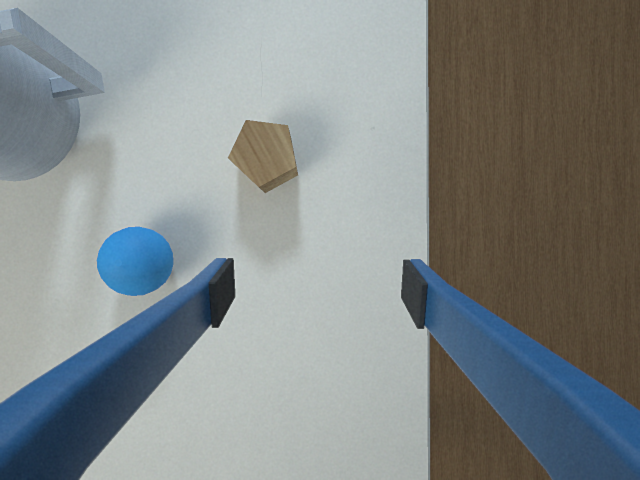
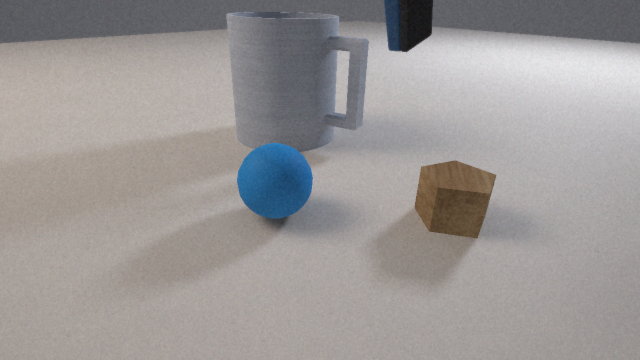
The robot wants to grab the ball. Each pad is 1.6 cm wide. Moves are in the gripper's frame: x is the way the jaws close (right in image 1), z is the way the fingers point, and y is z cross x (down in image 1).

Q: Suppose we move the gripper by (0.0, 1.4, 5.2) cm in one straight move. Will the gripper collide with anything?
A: No.

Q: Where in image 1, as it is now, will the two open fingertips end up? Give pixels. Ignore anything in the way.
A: (257, 268) and (379, 269)
